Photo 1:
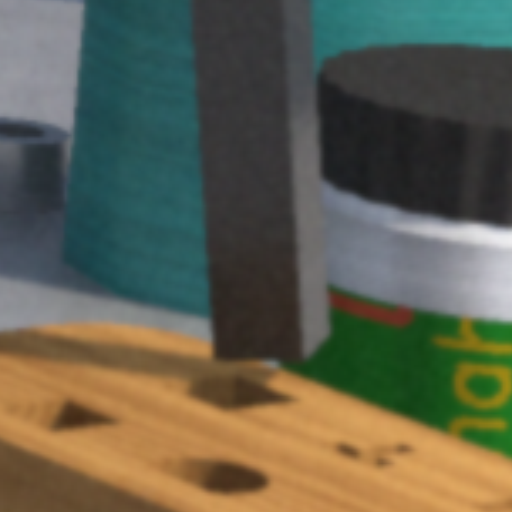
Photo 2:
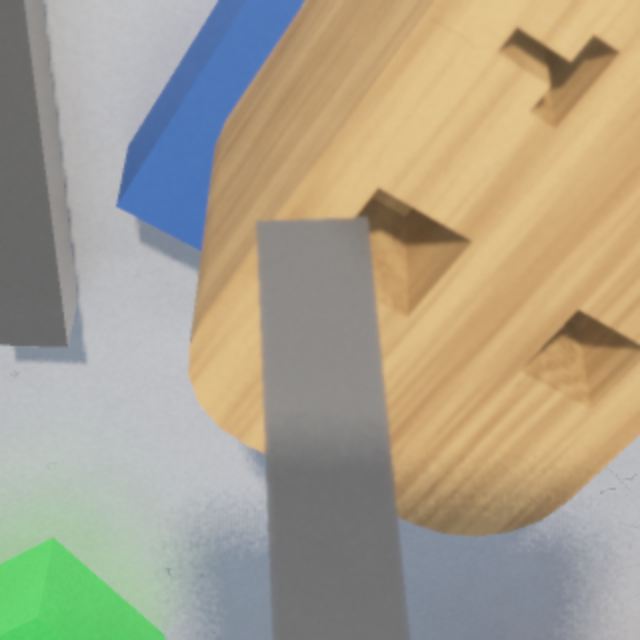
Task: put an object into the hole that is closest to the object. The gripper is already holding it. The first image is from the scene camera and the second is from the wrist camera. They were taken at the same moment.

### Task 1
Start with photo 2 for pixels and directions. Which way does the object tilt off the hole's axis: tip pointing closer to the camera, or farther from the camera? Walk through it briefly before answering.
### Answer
Tip at (312, 258)
30 mm back along its center line: (329, 512)
If it were straight, that would be at (302, 479)
The difference has a component of 36.1 px farther from the camera
At about 8.68 px/mm, that's 36.1 / 8.68 = 4.2 mm
Its tail end leans asin(4.2 / 30) = 8° that way, so its tip points closer to the camera
So: closer
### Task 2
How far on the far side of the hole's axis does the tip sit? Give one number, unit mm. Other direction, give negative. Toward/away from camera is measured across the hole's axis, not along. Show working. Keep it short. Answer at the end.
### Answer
Photo 2: tip at (312, 258), hole at (393, 254)
Photo 1: tip at (271, 348), hole at (230, 392)
Let g be the gap along the axis, d the offset away from photo 2's camera, and s the offset to the right in photo 2
s ≈ -7.7 mm
In photo 2 it looks 0.1 mm out along the axis: 0.58 g + 0.81 d + 0.04 s = 0.1
In photo 1 it looks 5.2 mm out along the axis: 0.97 g + 0.07 d - 0.25 s = 5.2
Solving: g = 3.5 mm, d = -2.0 mm
So: -2.0
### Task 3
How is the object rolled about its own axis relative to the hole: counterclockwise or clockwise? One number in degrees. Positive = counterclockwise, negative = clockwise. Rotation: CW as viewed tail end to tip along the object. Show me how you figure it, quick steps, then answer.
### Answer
Across its tip, its midline runs from (258, 260) to (366, 256)
Matched to the hole, that would run from (265, 237) to (357, 277)
So it's rolled about 33° counterclockwise
So: 33
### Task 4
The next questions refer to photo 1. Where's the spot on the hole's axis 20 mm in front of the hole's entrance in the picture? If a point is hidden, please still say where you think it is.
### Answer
(248, 212)
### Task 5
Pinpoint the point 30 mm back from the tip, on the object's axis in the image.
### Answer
(255, 79)
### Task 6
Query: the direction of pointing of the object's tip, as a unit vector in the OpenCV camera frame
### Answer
[0.05, 0.93, 0.37]
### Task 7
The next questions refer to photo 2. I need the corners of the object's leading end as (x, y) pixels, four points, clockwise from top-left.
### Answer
(256, 218), (367, 214), (365, 294), (260, 298)
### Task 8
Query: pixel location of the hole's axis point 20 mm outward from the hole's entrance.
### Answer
(395, 390)
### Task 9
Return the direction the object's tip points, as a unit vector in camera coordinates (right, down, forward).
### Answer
[-0.06, -0.82, 0.56]
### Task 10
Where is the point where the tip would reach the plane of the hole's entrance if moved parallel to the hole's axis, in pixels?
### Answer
(313, 236)
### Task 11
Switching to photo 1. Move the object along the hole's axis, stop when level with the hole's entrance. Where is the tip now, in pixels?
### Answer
(268, 379)
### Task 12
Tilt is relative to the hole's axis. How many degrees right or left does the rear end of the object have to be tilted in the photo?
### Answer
9° right.
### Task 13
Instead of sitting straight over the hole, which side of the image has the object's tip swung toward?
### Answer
Right
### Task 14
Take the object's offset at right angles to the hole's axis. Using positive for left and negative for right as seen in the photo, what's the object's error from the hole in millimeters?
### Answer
-4.0 mm
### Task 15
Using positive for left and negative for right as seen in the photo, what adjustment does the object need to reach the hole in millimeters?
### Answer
+4.0 mm
